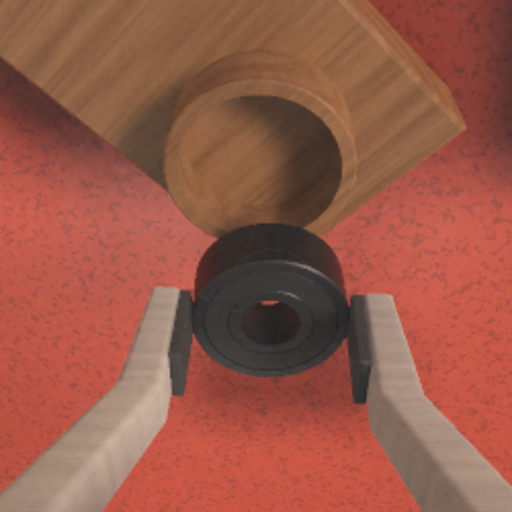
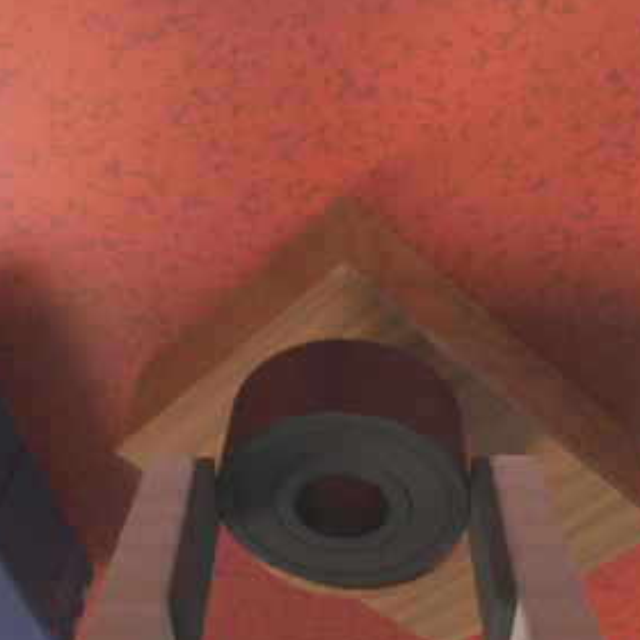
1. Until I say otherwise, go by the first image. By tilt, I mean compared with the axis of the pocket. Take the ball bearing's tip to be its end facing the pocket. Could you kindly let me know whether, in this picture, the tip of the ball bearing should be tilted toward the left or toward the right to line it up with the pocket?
The tip should be tilted toward the right.
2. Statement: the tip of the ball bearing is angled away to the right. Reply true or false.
false
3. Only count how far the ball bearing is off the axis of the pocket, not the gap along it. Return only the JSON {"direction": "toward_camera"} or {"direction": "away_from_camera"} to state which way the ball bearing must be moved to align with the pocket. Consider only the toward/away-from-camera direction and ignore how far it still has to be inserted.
{"direction": "toward_camera"}
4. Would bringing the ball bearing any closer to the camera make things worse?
No
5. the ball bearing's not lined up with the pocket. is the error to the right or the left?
to the right
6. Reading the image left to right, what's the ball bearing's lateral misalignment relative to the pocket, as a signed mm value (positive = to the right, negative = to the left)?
+3 mm
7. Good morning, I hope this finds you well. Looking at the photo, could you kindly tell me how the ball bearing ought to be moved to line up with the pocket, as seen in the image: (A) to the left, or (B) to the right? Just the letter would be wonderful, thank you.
A
